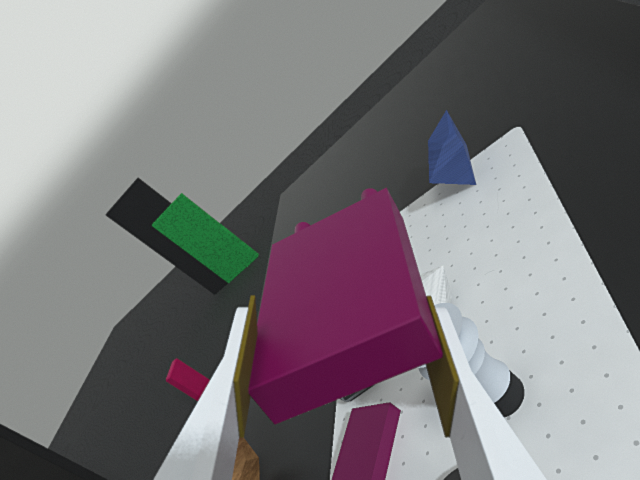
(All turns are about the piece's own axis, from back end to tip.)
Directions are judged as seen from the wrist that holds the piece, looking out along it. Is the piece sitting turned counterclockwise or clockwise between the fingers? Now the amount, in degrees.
29° counterclockwise
